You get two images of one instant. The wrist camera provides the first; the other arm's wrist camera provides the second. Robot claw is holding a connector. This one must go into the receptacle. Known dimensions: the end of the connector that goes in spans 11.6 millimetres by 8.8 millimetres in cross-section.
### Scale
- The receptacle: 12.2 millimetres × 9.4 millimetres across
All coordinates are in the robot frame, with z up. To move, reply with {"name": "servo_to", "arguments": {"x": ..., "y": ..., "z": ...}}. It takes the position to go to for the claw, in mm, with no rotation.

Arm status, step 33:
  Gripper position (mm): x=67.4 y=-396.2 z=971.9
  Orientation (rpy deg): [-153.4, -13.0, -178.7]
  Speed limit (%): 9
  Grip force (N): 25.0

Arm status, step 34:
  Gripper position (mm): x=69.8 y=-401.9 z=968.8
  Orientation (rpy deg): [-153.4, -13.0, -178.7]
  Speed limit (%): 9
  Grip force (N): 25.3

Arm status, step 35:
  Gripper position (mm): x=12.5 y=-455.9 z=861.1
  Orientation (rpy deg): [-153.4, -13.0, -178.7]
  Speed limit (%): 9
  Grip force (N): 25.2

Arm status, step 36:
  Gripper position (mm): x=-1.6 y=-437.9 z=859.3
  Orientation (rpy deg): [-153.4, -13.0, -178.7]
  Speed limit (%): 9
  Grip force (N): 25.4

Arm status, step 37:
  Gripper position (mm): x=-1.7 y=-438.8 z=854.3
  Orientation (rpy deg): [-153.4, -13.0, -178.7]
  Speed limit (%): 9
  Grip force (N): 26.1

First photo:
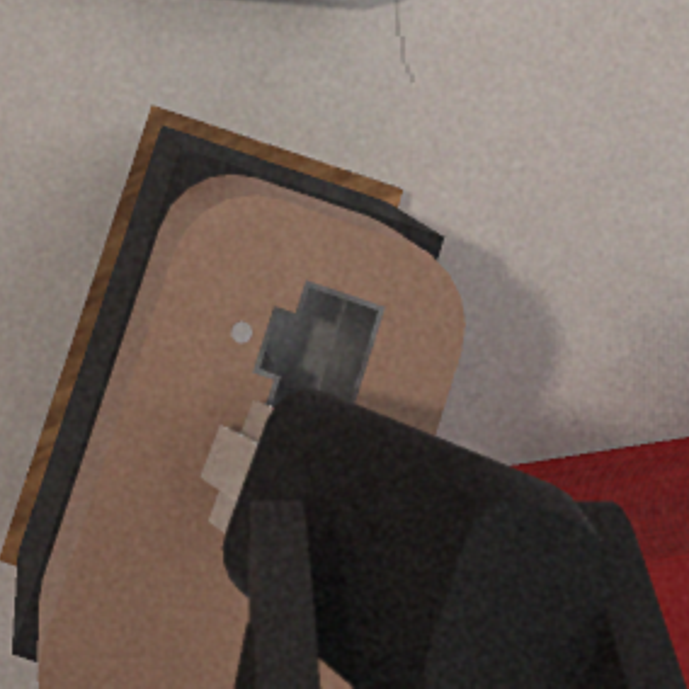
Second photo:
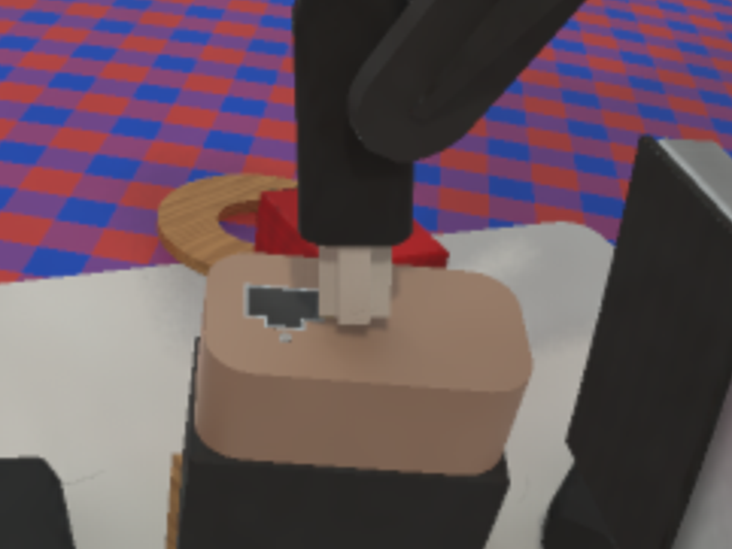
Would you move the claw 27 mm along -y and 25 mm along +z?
{"name": "servo_to", "arguments": {"x": -1.7, "y": -465.8, "z": 879.3}}
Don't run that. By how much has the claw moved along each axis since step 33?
x=-69.1 y=-42.6 z=-117.6
